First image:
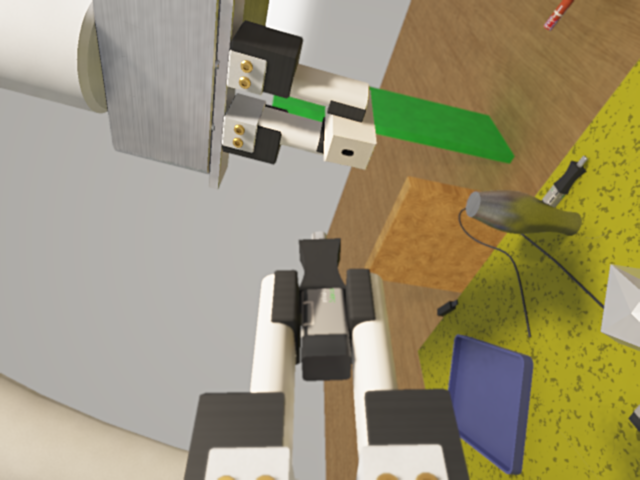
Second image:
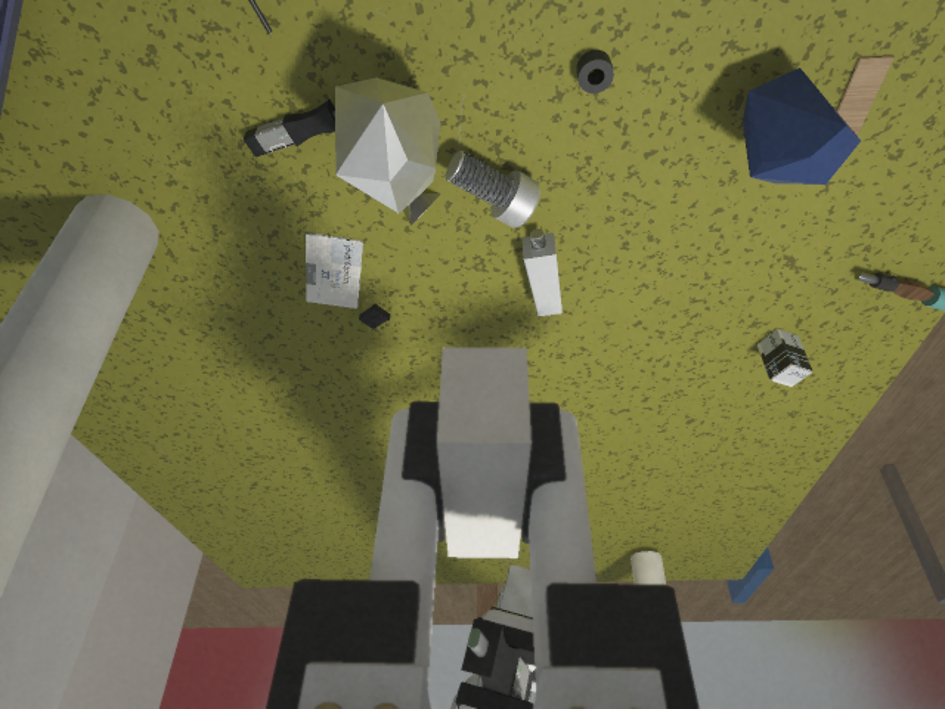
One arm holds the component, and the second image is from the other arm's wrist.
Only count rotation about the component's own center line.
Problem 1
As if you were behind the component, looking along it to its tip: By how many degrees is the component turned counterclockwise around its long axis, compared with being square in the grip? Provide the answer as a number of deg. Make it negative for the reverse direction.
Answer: 0
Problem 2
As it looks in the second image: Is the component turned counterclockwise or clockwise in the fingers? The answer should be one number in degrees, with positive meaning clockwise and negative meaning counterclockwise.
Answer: 0
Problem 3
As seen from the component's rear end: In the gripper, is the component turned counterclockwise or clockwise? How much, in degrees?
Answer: 0°
